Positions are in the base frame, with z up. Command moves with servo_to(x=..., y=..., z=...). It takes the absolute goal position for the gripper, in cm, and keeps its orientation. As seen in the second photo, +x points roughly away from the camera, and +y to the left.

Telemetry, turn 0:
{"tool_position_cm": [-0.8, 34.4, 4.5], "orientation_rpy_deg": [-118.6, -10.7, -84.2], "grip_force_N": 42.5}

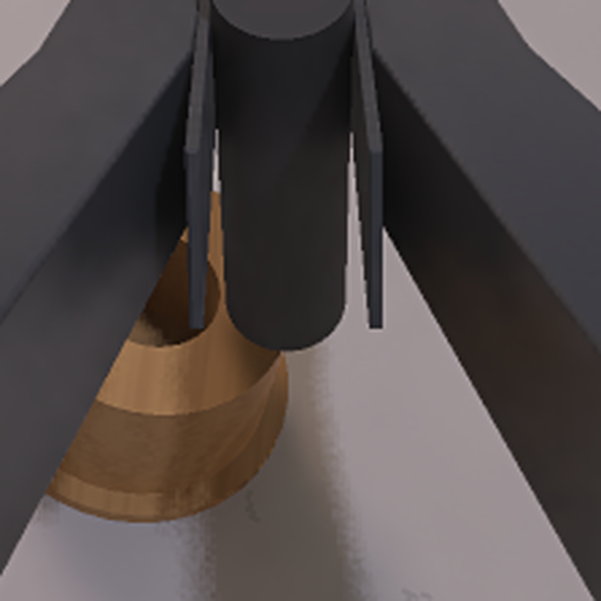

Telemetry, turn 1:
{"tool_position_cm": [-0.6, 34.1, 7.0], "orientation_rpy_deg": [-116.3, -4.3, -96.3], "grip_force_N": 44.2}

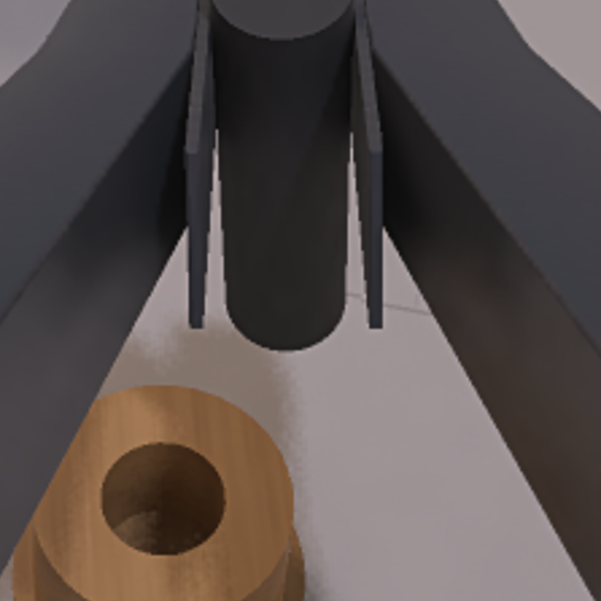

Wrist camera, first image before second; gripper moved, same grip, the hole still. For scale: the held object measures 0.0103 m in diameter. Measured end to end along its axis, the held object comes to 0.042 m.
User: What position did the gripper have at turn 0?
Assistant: [-0.8, 34.4, 4.5]
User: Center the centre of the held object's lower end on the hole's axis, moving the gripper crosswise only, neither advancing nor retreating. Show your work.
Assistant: Now at [-0.6, 34.1, 7.0]
Move by [-0.2, 1.0, 0.0]
x: -0.6 - 0.2 = -0.8
y: 34.1 + 1.0 = 35.1
z: 7.0 + 0.0 = 7.0
Final answer: servo_to(x=-0.8, y=35.1, z=7.0)
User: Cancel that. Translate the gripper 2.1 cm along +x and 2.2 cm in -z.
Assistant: servo_to(x=1.5, y=34.1, z=4.8)
